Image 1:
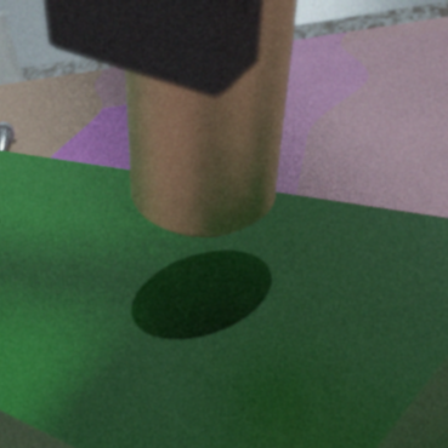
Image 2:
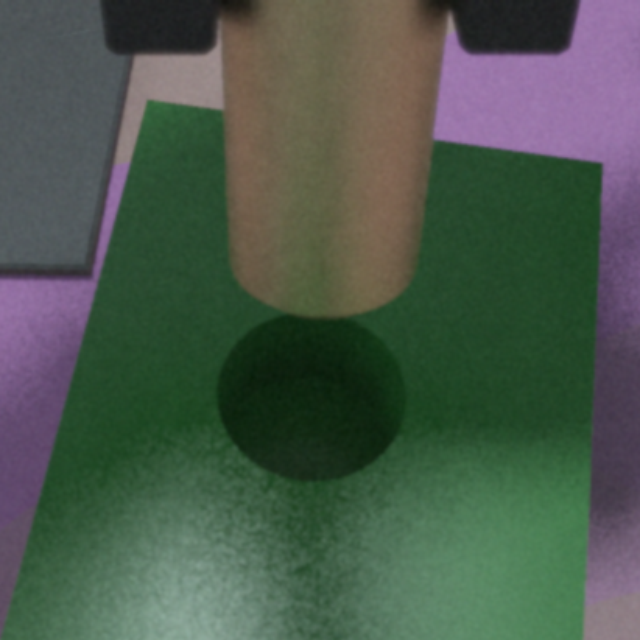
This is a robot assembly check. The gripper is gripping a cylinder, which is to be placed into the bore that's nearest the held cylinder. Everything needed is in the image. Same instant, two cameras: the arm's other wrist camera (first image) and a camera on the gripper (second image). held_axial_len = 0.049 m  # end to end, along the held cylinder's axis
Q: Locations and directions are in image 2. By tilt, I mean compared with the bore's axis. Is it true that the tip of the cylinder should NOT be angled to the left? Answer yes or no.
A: no
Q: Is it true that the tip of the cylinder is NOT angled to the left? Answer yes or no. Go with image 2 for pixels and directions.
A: yes
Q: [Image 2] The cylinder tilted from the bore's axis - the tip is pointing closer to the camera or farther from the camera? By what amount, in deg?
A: 18 degrees closer
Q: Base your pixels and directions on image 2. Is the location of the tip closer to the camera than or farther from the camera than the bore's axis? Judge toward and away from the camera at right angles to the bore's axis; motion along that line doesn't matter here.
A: farther
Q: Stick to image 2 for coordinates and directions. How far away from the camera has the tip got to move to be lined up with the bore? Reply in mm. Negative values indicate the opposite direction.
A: -6
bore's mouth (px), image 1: [200, 292]
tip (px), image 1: [202, 201]
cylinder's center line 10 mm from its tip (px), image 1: [204, 136]
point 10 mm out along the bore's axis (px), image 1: [181, 236]
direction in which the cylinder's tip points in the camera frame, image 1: [0.00, 0.67, 0.74]
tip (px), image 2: [322, 271]
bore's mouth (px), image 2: [311, 393]
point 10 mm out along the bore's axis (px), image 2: [316, 350]
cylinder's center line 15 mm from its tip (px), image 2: [328, 140]
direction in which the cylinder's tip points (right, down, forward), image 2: [0.00, 0.67, 0.74]
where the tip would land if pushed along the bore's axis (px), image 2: [314, 349]
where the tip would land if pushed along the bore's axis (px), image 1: [231, 298]
